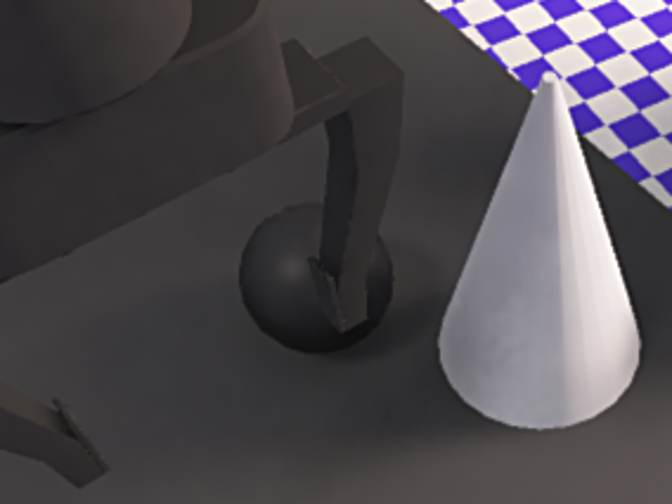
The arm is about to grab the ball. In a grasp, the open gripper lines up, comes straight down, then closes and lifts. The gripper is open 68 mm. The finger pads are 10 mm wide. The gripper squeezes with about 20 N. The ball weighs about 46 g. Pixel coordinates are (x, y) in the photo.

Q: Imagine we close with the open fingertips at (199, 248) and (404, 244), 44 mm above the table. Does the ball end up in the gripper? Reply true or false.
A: false
